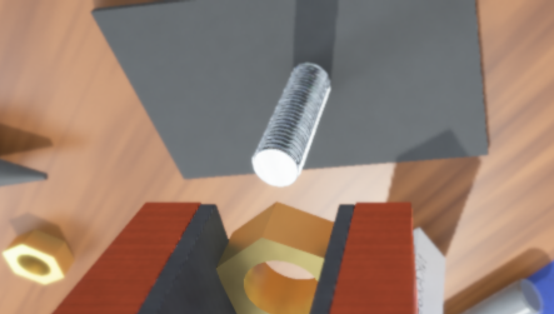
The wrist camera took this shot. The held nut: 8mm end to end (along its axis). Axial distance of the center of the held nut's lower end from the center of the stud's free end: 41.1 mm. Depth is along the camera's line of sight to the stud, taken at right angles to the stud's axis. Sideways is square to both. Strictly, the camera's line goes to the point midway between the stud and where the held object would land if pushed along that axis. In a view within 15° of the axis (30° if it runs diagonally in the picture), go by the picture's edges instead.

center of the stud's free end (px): [275, 168]
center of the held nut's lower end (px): [296, 252]
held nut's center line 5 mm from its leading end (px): [288, 274]
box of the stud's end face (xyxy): [252, 149, 298, 186]
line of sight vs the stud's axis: 39°
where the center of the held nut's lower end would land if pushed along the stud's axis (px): [340, 110]

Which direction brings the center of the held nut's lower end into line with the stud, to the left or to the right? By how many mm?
left, 8 mm

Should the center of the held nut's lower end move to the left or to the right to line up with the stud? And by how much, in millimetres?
left, 8 mm

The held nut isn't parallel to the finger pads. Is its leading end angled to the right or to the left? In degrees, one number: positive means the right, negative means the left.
0

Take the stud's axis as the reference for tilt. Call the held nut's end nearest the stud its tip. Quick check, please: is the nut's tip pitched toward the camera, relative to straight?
No

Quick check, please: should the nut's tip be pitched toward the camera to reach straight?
Yes

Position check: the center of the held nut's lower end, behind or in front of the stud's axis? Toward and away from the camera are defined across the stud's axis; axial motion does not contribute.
in front

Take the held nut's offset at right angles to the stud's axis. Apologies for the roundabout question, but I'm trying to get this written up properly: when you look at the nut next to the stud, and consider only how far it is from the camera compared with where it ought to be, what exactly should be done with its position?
Move it farther from the camera
